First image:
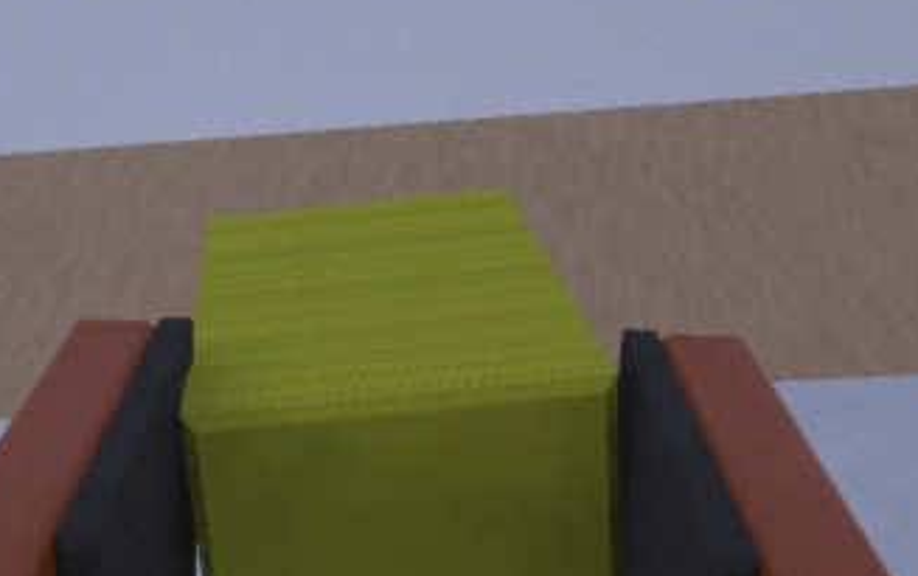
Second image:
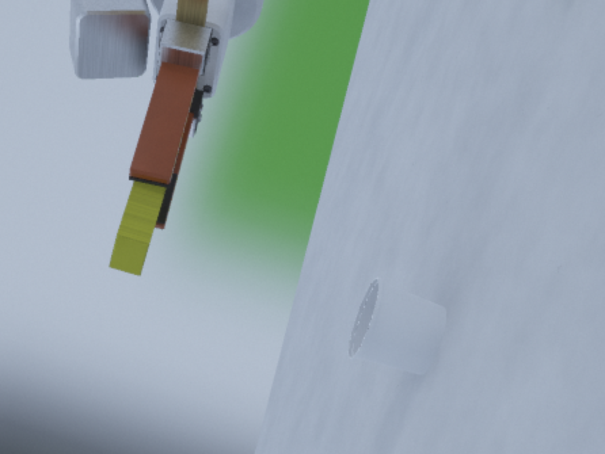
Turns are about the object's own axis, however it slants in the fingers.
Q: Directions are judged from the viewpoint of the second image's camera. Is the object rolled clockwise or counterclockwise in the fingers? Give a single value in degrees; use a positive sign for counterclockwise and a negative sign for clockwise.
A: -6
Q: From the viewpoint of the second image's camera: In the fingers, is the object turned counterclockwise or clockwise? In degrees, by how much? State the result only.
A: Clockwise, 6°
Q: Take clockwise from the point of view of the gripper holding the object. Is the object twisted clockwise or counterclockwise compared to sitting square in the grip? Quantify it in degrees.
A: Counterclockwise, 6°
